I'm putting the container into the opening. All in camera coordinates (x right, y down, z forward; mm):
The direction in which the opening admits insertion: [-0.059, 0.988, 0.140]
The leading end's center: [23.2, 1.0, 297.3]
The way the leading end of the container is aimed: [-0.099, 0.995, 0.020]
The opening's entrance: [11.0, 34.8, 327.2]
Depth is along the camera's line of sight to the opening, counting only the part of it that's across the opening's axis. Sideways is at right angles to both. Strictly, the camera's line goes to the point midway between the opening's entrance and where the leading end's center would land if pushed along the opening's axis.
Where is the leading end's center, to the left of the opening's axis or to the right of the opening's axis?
right

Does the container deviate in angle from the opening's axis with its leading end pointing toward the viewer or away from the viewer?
toward

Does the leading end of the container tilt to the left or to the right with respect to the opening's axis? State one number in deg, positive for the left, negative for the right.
1.9

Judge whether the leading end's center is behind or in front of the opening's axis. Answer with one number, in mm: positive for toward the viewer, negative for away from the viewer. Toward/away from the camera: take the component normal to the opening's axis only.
24.1
